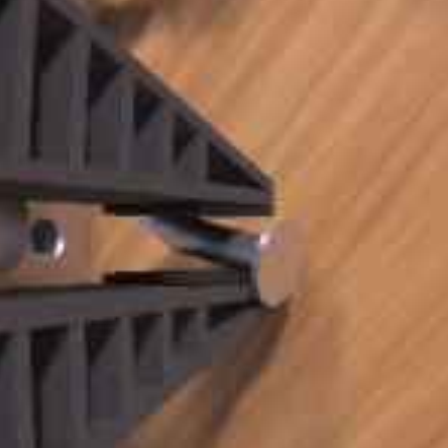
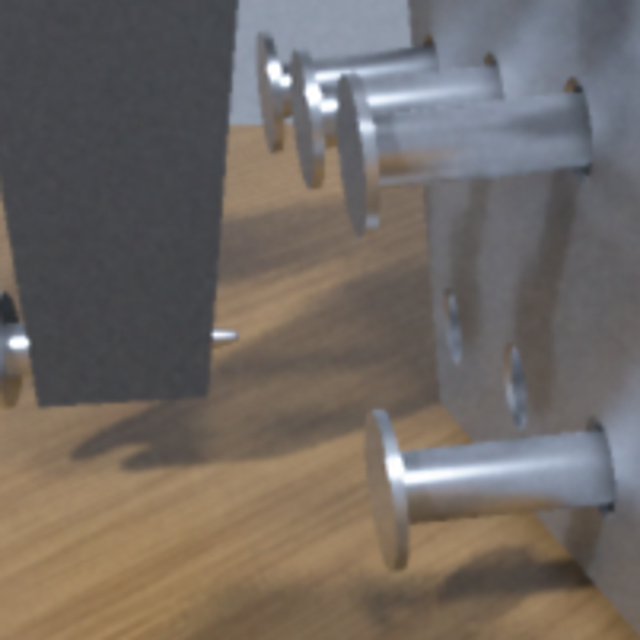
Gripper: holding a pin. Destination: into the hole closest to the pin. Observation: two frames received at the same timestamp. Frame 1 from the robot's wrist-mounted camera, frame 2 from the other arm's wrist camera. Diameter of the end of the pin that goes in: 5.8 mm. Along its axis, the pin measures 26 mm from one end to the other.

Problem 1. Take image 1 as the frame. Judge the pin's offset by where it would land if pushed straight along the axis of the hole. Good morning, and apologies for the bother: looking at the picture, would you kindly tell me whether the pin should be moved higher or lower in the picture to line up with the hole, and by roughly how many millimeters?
Lower, by 2.5 mm
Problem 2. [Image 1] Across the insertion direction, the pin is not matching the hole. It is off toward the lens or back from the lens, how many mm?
Toward the lens, 1.7 mm.
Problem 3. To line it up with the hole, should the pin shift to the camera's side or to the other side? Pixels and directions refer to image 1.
the other side
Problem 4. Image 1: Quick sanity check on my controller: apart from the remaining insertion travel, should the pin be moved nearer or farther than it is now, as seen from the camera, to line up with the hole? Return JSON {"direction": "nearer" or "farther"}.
{"direction": "farther"}
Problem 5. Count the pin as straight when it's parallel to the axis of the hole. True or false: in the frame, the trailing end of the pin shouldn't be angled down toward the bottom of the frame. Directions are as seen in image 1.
True
